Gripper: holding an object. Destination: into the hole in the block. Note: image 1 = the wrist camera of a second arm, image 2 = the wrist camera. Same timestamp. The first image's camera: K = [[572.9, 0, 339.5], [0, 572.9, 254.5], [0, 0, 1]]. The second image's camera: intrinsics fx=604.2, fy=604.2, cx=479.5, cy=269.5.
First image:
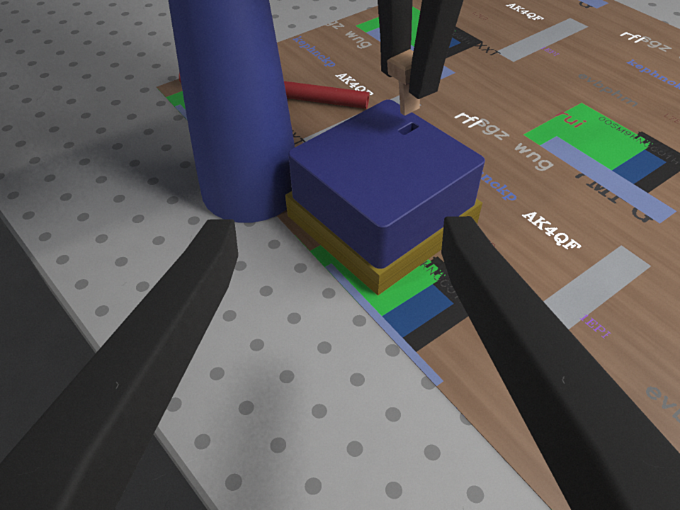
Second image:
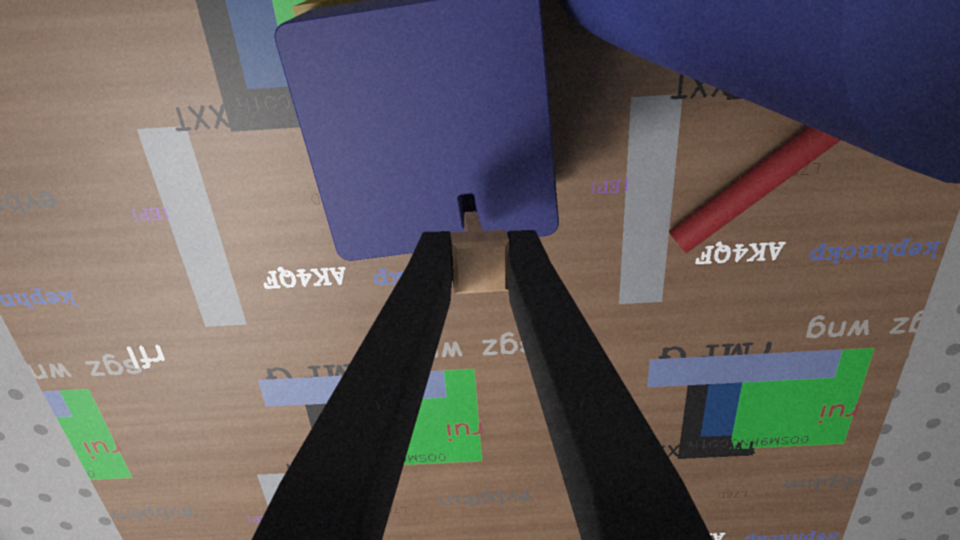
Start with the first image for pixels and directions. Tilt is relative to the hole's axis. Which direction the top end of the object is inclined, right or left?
It is inclined to the left.

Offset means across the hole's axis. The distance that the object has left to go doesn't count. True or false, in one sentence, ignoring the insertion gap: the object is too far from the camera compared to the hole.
True, it is too far from the camera.

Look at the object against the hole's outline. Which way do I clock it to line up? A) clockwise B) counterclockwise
B

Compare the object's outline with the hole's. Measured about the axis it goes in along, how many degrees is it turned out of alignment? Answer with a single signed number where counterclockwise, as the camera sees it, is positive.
-7 degrees

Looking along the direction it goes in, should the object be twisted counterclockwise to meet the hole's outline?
Yes.
